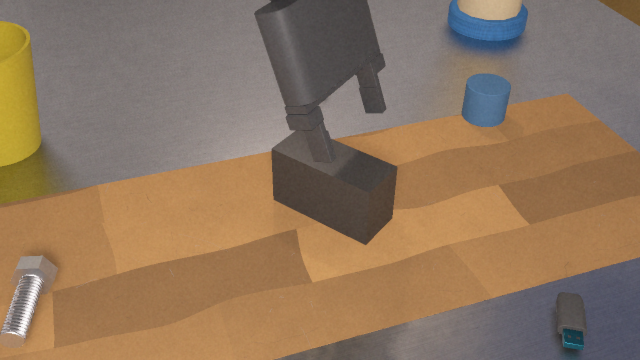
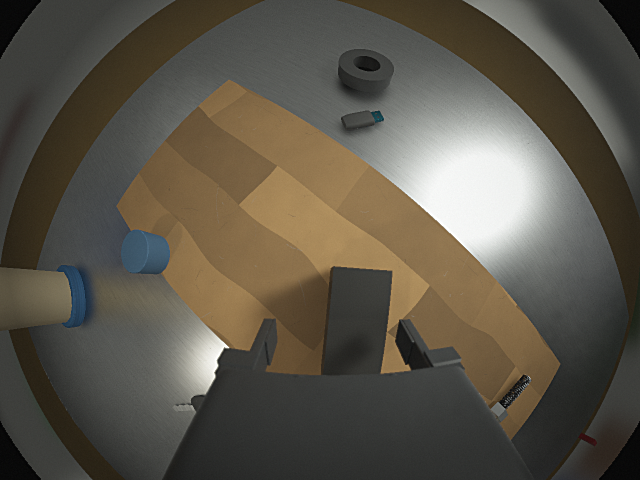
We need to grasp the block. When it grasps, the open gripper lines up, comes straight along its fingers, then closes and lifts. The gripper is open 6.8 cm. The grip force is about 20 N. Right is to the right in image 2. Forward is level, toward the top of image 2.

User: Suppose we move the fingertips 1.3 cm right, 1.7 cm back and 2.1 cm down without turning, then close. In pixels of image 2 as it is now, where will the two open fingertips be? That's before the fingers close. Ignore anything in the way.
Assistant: (303, 347) and (404, 345)

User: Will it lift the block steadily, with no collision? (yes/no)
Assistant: yes
